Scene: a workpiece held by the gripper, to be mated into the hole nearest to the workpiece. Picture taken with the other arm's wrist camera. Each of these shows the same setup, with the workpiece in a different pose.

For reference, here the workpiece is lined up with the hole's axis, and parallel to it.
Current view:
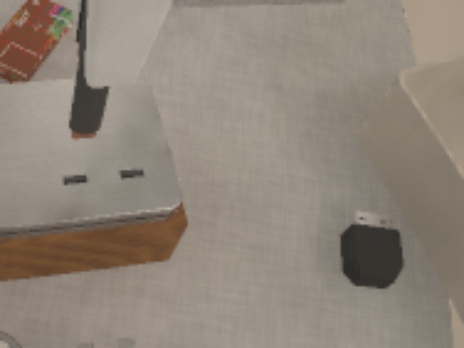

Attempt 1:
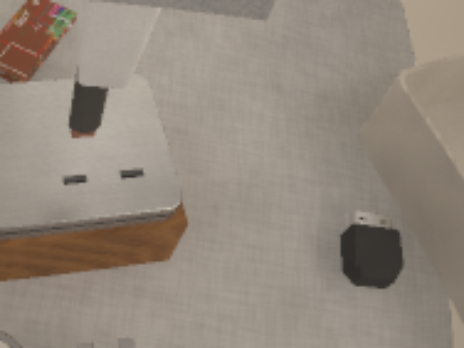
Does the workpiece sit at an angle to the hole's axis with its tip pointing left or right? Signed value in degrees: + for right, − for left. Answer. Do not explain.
0
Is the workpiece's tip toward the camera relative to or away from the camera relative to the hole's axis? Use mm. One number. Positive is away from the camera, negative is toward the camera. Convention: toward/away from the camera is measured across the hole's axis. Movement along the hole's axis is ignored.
0.0
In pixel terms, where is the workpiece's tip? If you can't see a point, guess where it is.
(82, 134)
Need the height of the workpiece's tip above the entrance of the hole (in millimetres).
25.5

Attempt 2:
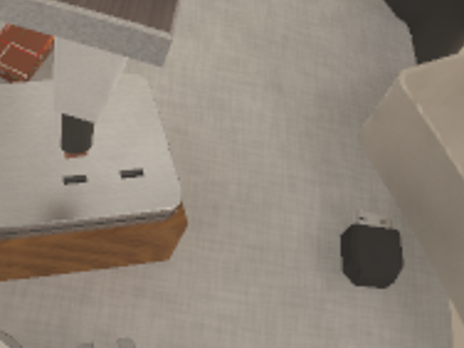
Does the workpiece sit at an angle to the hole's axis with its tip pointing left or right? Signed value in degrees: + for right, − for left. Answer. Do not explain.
3
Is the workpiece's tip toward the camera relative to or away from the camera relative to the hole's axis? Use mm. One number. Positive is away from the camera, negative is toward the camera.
-1.1
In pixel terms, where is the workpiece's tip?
(75, 154)
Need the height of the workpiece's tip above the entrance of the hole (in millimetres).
16.0

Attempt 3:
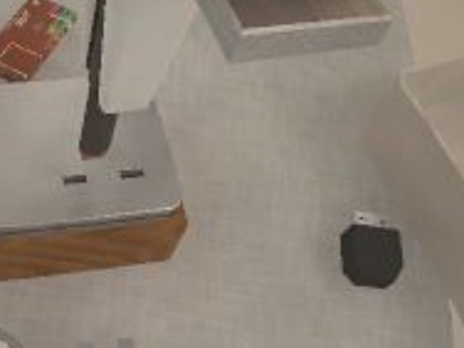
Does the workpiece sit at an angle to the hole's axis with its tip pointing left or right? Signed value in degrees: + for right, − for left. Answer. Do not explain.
0
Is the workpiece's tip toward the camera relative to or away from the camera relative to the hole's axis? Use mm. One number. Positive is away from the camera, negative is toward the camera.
-3.1
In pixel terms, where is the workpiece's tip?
(92, 156)
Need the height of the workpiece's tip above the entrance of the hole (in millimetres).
20.1

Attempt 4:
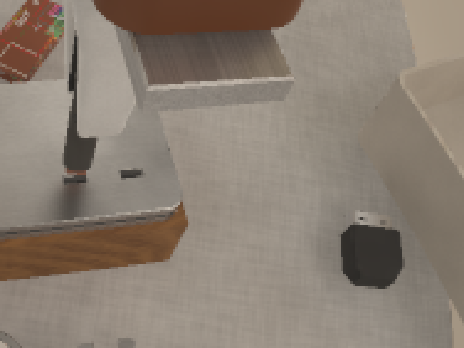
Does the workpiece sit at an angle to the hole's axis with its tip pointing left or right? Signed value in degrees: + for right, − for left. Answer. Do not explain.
0
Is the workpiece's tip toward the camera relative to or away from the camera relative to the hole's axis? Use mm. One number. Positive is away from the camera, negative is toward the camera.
1.3
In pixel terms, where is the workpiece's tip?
(75, 171)
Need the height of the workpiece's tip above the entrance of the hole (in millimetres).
2.4

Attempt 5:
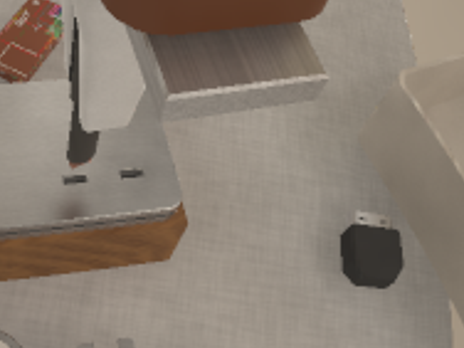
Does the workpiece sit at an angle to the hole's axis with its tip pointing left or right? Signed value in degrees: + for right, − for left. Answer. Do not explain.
1
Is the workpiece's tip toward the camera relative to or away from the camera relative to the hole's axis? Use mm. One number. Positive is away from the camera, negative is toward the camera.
-1.5
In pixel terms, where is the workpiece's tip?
(79, 162)
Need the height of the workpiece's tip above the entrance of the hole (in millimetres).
12.8

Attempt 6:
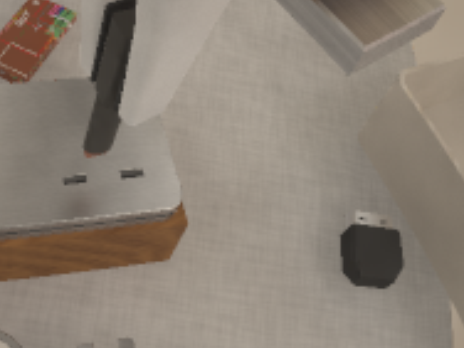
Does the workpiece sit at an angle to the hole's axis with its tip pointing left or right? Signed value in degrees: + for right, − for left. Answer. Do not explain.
-2
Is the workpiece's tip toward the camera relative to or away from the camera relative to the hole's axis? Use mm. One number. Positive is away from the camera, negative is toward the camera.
1.9
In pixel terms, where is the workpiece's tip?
(95, 153)
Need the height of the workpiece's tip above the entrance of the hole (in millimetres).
14.3

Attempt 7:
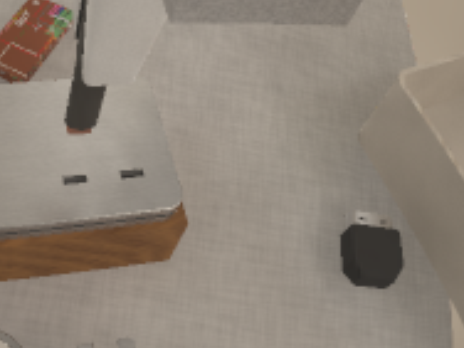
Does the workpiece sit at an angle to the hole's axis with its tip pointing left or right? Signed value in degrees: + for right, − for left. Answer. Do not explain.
-2
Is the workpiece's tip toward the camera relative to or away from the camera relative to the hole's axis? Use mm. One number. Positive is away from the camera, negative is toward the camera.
-0.6
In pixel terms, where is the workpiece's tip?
(78, 131)
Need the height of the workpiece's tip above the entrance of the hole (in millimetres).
27.6
